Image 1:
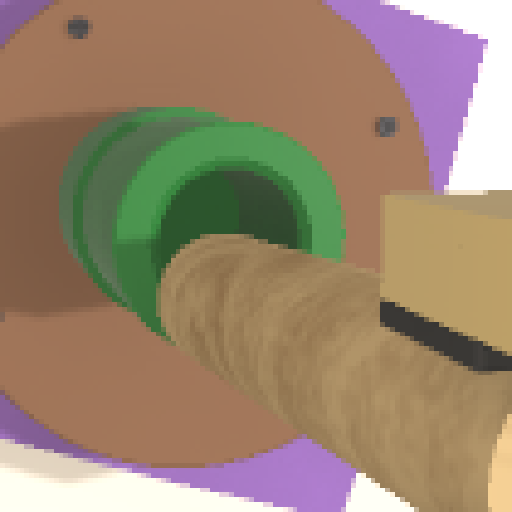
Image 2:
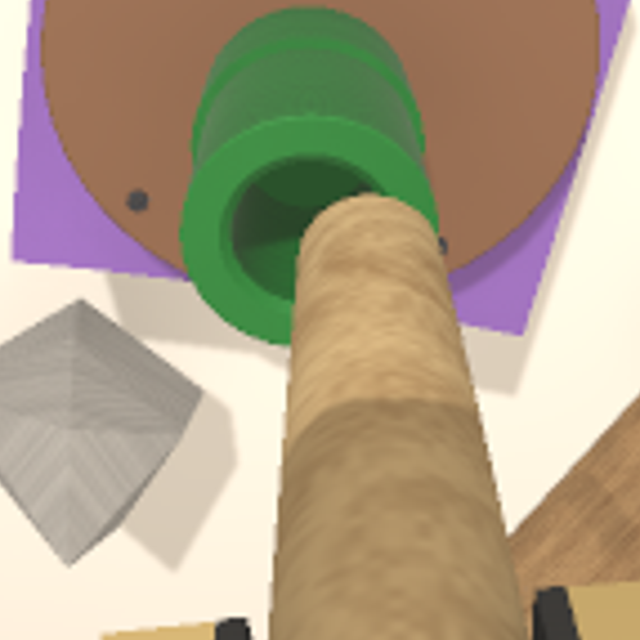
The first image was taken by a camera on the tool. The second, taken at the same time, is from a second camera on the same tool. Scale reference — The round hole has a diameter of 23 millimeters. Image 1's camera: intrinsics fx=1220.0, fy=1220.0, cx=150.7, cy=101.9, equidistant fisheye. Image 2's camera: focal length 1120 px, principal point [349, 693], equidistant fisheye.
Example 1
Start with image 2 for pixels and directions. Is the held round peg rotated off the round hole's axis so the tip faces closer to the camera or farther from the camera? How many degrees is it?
4° farther
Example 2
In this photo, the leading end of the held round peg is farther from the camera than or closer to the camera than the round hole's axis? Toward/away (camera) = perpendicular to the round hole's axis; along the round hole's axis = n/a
Farther
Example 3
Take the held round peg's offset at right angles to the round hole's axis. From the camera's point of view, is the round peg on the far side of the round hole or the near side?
The far side
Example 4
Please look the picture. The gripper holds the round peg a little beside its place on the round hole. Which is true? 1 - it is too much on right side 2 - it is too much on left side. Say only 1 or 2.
1
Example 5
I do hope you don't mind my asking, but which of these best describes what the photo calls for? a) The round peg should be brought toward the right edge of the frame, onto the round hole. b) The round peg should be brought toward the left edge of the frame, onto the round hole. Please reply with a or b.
b
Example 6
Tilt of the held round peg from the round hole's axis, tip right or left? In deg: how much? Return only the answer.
1° right
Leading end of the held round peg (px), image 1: [222, 298]
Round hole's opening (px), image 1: [232, 241]
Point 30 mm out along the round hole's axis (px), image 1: [283, 265]
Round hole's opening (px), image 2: [309, 237]
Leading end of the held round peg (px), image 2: [370, 262]
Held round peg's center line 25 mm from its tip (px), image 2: [375, 331]
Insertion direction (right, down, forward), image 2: [-0.04, -0.72, 0.70]
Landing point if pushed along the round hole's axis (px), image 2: [368, 248]
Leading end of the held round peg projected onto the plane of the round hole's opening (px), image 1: [215, 293]
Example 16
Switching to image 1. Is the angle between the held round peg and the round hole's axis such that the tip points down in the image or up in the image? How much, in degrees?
1° down
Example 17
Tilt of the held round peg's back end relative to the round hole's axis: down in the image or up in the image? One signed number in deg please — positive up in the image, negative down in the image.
1
